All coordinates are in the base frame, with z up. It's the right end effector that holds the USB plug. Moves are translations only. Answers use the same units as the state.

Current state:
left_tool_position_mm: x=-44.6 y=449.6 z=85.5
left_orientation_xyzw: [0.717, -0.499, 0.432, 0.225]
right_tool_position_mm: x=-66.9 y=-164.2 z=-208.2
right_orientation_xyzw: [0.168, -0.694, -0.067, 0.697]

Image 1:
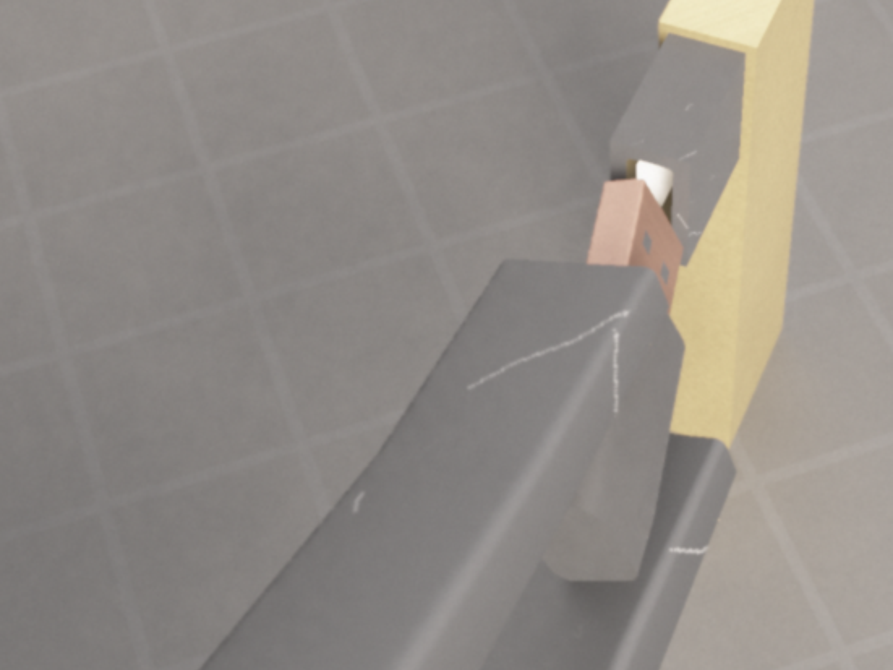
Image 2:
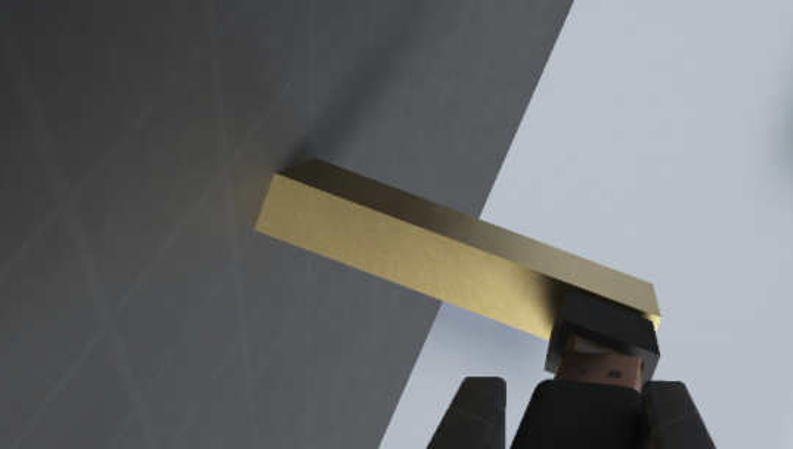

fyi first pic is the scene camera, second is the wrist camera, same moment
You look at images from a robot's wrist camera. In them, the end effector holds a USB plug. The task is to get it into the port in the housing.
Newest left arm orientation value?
[0.717, -0.499, 0.432, 0.225]
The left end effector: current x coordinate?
-44.6
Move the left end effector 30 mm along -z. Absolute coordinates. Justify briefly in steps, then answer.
Now at x=-44.6 y=449.6 z=85.5
Move by x=0.0 y=0.0 z=-30.0
x: -44.6 + 0.0 = -44.6
y: 449.6 + 0.0 = 449.6
z: 85.5 - 30.0 = 55.5
Answer: x=-44.6 y=449.6 z=55.5
